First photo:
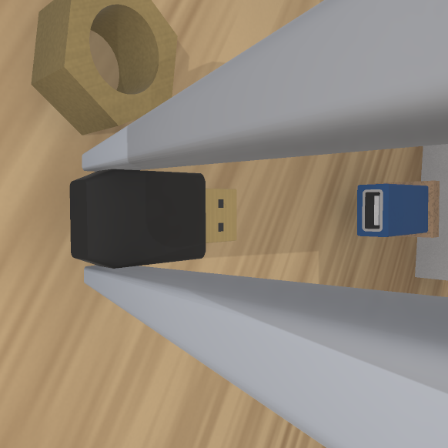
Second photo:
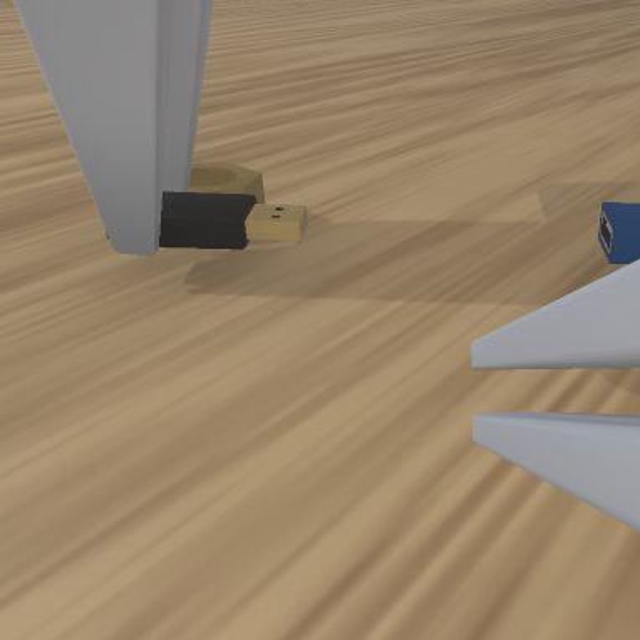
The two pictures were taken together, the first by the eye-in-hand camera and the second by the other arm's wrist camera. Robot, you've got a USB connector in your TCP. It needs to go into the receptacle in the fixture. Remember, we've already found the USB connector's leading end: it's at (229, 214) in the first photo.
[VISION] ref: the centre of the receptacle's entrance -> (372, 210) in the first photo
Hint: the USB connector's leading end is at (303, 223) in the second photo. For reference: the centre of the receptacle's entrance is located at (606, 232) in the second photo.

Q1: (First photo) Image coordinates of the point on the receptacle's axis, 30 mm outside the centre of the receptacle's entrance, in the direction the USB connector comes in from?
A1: (324, 211)
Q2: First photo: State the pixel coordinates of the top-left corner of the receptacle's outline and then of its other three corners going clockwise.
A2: (365, 192), (380, 191), (379, 229), (364, 228)
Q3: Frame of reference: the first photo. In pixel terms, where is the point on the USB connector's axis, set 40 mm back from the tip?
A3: (85, 219)
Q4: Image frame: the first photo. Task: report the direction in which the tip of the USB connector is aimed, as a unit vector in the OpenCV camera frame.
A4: [0.81, -0.03, 0.59]
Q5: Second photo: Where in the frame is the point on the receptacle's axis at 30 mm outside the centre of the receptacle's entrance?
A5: (483, 228)
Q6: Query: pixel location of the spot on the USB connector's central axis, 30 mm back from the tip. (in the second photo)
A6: (168, 218)
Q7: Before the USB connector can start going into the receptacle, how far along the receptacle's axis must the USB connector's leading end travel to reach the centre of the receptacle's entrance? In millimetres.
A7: 72 mm
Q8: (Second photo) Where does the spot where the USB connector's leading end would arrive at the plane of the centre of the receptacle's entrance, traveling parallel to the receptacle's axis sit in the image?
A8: (606, 232)
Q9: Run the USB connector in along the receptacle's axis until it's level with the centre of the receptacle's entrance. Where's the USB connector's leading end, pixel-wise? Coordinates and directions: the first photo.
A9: (372, 210)
